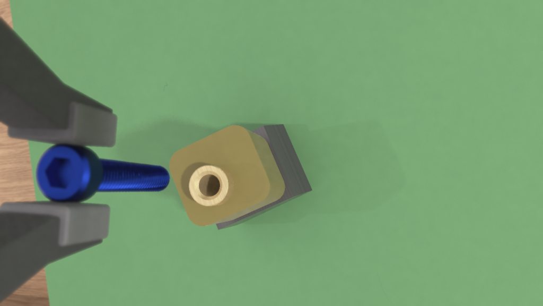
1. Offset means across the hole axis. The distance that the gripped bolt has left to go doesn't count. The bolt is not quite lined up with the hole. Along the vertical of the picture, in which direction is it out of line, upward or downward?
Upward

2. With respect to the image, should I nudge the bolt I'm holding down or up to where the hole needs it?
down

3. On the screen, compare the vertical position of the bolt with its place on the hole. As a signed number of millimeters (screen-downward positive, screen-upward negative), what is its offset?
-1.6 mm

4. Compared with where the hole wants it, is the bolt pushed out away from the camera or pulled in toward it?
Pulled in

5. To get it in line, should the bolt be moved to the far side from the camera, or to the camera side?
To the far side from the camera, 3.5 mm.
